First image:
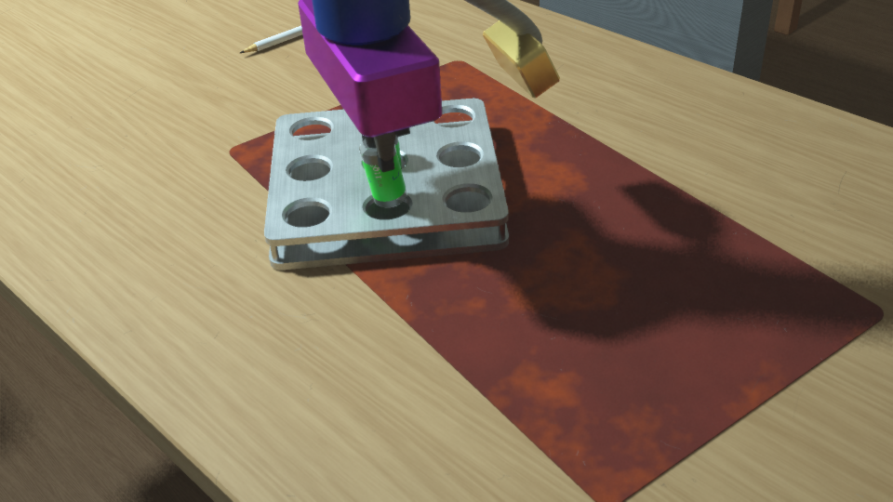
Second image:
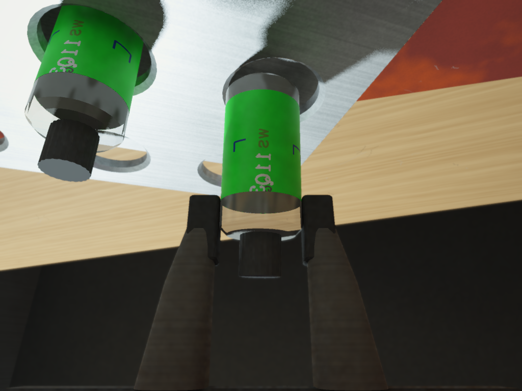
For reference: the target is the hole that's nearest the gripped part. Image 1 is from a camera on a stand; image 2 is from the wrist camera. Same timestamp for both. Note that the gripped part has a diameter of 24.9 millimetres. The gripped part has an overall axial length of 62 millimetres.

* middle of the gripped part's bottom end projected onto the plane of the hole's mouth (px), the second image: [262, 88]
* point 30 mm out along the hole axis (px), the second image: [275, 170]
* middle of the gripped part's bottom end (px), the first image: [391, 198]
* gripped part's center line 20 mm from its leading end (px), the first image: [385, 176]
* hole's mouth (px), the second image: [273, 97]
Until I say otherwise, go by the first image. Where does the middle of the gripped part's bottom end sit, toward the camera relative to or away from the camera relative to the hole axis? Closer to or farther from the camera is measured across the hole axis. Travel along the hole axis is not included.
away
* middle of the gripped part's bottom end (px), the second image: [262, 92]
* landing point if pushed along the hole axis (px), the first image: [391, 200]
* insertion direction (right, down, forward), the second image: [0.00, -0.91, 0.42]
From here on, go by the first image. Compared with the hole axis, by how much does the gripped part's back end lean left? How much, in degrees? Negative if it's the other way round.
8
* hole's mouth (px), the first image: [387, 204]
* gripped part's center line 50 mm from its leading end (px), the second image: [260, 236]
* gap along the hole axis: 2 mm
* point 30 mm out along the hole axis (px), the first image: [383, 170]
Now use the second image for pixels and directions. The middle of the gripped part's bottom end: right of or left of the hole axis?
left
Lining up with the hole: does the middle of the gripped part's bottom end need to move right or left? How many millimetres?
right, 4 mm
